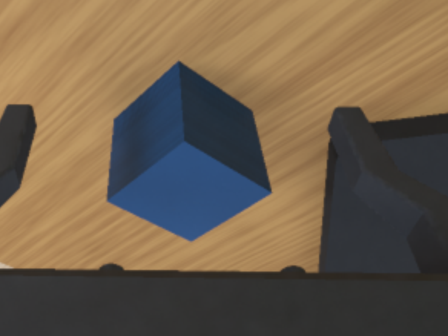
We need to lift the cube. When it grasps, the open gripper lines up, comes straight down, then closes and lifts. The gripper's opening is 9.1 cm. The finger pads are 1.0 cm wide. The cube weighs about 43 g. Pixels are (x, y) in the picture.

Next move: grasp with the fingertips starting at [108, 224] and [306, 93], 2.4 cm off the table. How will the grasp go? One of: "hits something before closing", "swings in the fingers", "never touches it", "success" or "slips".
success
